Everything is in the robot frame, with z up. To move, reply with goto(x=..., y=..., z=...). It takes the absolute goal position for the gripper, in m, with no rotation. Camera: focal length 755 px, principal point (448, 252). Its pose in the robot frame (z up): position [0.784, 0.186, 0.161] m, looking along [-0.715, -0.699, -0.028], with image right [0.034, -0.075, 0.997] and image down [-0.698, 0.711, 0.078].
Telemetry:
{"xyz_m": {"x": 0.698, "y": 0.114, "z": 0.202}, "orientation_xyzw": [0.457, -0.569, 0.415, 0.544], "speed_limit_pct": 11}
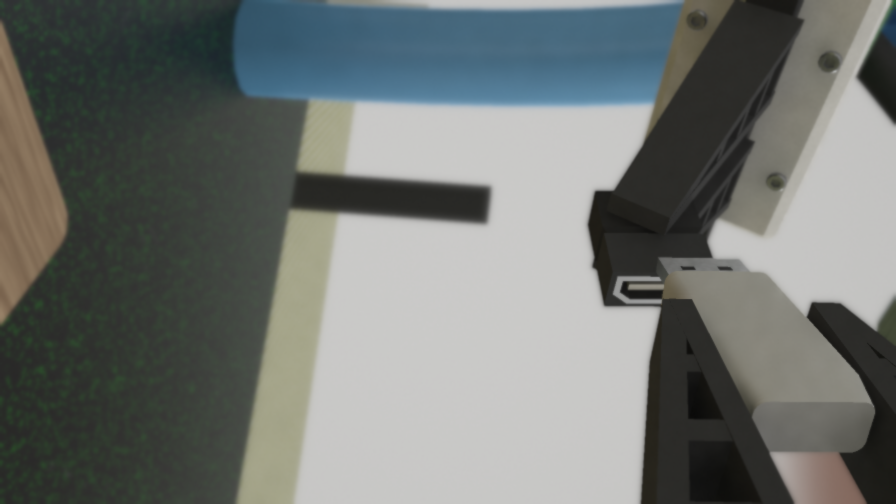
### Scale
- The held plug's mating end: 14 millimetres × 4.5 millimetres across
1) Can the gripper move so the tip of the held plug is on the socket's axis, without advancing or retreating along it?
goto(x=0.689, y=0.114, z=0.198)
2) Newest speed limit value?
11%
